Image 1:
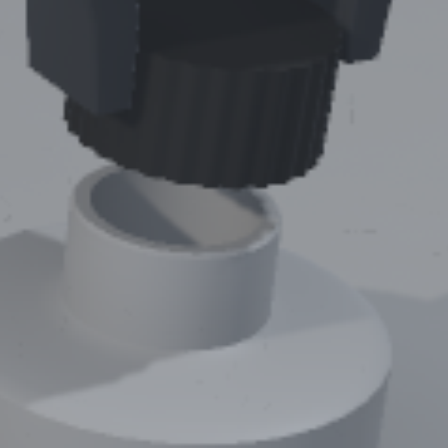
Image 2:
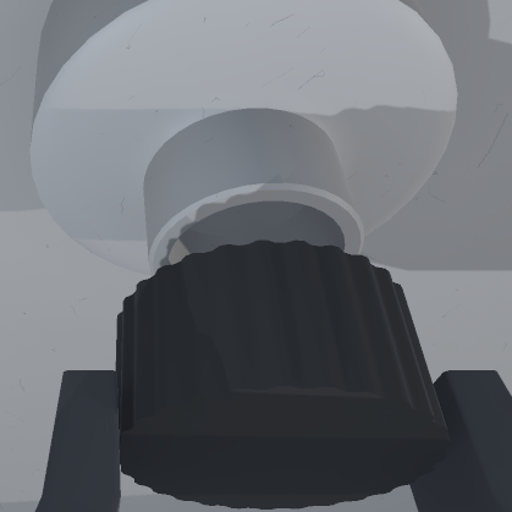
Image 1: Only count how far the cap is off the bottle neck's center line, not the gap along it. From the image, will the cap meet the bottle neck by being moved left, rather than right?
Yes

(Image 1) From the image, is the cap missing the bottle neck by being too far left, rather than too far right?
No

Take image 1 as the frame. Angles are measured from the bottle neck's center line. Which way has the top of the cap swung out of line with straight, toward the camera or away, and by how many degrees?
Away from the camera, 2°

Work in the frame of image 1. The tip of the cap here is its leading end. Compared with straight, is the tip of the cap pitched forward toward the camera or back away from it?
The tip is pitched forward toward the camera.

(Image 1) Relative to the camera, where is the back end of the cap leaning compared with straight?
Away from the camera

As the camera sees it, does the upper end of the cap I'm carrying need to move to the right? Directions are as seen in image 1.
No

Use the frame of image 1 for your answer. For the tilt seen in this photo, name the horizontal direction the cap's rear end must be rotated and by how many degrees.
Left, 2°

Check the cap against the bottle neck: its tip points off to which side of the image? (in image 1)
Left

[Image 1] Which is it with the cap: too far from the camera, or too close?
Too far from the camera, 1 mm.

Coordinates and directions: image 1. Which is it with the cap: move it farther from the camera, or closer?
Move it closer to the camera, 1 mm.
